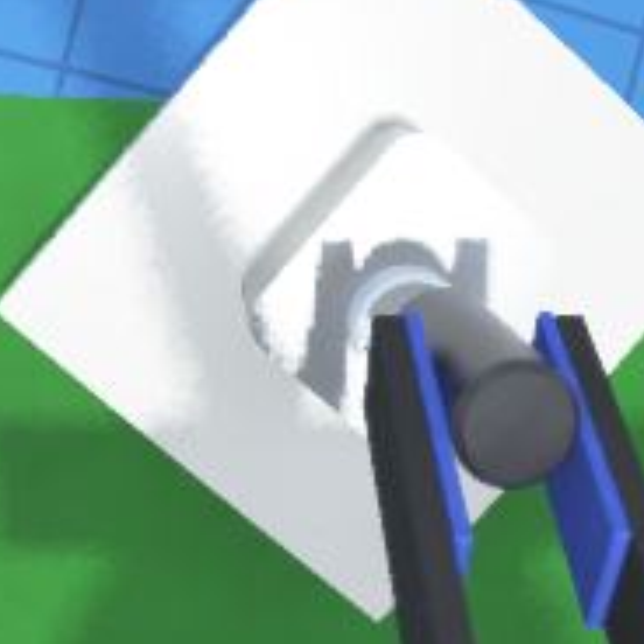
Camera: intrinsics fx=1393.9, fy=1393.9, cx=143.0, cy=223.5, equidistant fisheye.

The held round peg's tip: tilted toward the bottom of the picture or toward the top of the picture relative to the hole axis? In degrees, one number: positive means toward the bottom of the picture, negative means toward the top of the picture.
0

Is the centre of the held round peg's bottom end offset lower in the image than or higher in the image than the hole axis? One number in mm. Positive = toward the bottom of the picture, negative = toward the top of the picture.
-4.0

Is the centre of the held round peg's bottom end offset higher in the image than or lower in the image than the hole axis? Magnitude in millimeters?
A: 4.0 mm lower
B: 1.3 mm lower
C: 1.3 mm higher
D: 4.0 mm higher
D

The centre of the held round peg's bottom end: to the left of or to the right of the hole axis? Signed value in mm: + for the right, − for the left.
0.3

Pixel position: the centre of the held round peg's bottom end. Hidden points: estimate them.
[442, 337]

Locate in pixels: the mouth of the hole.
[413, 332]

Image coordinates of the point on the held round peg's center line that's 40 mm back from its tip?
[509, 417]

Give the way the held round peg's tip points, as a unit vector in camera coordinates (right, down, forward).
[0.02, -0.14, 0.99]

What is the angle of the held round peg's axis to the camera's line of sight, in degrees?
17°

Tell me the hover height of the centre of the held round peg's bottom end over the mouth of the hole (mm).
21.0 mm

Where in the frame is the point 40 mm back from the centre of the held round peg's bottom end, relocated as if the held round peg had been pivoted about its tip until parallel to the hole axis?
[509, 417]

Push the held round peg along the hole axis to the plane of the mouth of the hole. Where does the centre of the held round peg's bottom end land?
[416, 306]

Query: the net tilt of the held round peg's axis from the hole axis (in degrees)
0°
